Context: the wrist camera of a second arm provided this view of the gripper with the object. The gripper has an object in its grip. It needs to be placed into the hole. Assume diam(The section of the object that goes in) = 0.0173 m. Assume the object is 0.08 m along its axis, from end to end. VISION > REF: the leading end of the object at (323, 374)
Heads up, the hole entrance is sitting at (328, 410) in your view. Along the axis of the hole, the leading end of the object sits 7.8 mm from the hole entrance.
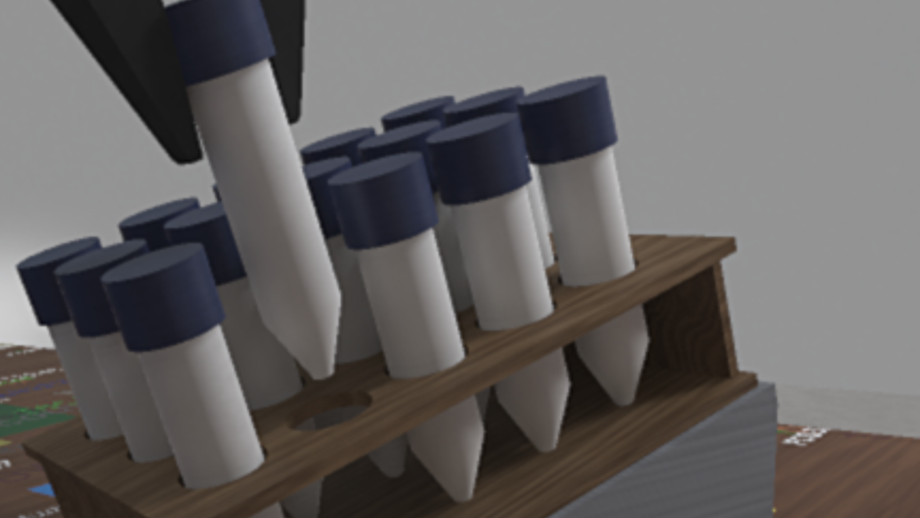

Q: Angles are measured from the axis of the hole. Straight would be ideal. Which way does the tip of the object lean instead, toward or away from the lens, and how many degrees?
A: Away from the lens, 1.9°

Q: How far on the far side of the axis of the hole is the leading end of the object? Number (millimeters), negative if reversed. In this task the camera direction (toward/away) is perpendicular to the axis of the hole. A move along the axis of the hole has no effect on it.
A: +1.3

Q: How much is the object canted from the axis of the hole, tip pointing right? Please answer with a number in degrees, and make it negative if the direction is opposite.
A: +0.9

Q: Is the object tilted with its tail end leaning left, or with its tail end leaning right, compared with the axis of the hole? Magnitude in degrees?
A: left, 0.9 degrees

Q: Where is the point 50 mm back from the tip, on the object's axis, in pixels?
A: (250, 150)

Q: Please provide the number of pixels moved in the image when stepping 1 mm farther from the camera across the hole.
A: 1.6

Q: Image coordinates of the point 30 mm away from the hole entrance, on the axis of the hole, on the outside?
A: (289, 281)

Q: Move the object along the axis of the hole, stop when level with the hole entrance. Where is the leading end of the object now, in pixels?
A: (333, 407)

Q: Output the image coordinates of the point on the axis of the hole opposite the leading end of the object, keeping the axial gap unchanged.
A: (318, 378)
